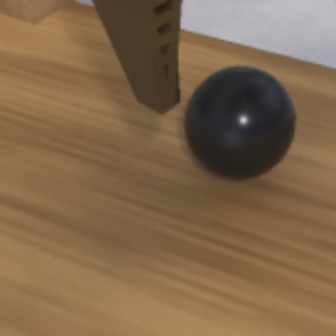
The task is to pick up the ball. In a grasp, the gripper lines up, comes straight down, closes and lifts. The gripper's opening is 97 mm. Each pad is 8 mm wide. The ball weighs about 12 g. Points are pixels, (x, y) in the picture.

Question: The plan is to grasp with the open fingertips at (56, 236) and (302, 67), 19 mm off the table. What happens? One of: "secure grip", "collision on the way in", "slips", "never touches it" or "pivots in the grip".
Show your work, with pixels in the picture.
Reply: Way in: clear.
The fingers overlap it by 15 mm from their tips.
Width at the pads: 32 mm
Once gripped, the pads press on it about 10° from head-on.
Weight: about 12 g
Center of mass: (240, 122), 2 mm horizontally from the middle of where it's gripped
The pads can hold that.
Answer: secure grip
